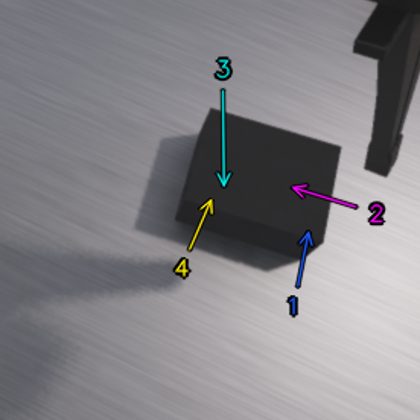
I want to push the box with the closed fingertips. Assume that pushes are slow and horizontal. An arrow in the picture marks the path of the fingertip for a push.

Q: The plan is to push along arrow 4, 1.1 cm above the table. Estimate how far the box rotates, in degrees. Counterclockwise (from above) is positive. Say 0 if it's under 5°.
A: -23
